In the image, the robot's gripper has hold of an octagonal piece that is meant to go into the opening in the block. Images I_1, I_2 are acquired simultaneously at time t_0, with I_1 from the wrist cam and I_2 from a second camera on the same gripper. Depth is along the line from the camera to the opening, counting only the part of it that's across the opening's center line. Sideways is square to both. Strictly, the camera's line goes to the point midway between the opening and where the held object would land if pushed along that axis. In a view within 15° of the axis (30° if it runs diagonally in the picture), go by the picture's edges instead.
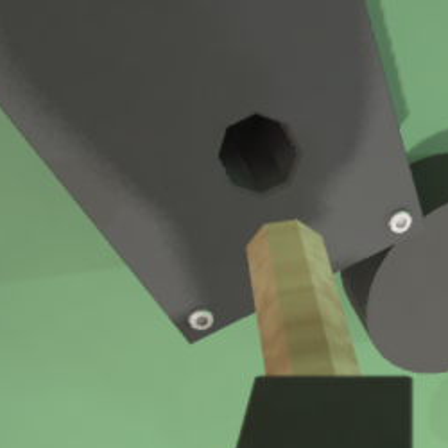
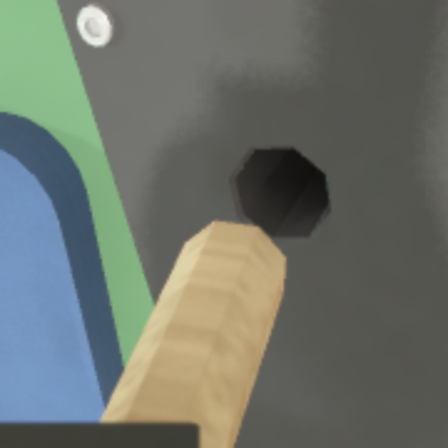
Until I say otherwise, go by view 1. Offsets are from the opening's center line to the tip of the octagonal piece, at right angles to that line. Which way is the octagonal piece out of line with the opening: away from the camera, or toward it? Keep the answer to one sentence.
It is out of line away from the camera.

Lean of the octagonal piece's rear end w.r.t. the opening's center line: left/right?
left

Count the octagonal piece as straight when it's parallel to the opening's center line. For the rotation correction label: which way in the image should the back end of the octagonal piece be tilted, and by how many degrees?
Right, 8°

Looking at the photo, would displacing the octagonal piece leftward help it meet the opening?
No

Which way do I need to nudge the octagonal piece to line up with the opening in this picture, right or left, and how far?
Right, 3.6 mm

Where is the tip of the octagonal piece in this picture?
(286, 253)

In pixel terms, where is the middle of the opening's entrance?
(259, 156)

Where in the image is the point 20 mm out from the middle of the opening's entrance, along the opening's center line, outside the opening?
(289, 211)

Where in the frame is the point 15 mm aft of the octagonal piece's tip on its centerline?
(299, 312)

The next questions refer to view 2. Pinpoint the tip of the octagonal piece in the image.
(235, 267)

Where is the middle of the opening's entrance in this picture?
(280, 197)

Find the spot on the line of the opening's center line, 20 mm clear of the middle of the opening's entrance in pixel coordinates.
(228, 276)

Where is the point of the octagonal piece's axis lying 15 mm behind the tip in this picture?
(204, 345)

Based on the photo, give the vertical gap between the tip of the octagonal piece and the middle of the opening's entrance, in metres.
0.0242

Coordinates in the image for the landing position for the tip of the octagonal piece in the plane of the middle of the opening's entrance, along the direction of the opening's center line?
(300, 170)

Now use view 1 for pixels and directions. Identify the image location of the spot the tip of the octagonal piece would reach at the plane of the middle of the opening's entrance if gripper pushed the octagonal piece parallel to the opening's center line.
(251, 183)
